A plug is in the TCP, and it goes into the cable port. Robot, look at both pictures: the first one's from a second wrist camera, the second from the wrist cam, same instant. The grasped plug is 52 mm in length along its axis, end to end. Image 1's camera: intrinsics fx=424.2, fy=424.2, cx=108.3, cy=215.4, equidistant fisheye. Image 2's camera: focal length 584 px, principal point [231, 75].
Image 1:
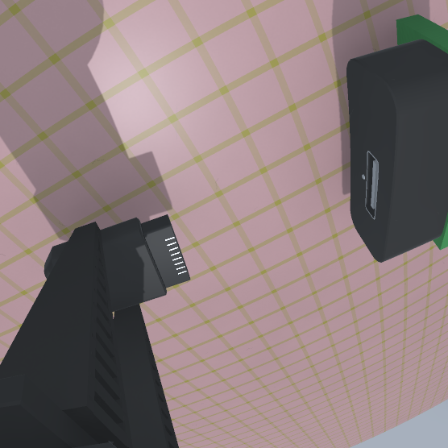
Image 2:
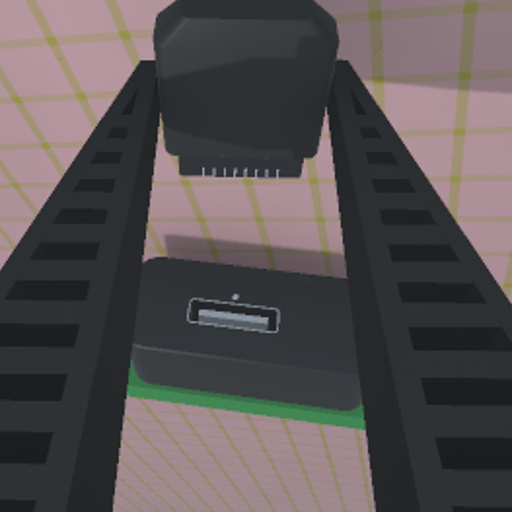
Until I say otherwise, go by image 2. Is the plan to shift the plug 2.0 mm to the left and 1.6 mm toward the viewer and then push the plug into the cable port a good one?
No. Swing the plug's tail end 2° away from the viewer, pivoting on its tip. Turn it 7° clockwise, as seen from its tail end. Then make that move, and push it straight in.
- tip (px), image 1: [179, 248]
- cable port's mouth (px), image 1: [371, 186]
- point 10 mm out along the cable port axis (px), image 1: [351, 194]
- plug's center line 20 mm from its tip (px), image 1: [131, 264]
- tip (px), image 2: [240, 165]
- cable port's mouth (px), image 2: [233, 315]
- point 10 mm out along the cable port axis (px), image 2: [233, 302]
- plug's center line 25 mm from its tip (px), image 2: [243, 100]
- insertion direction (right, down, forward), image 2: [0.00, 0.73, 0.69]
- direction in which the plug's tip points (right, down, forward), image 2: [-0.01, 0.70, 0.72]
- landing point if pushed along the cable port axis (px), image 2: [238, 311]
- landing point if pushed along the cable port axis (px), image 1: [369, 180]
